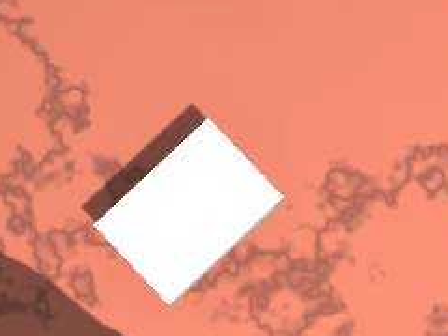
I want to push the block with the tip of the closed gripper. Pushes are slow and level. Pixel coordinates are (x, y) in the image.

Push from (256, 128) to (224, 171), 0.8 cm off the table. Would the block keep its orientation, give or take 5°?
Yes
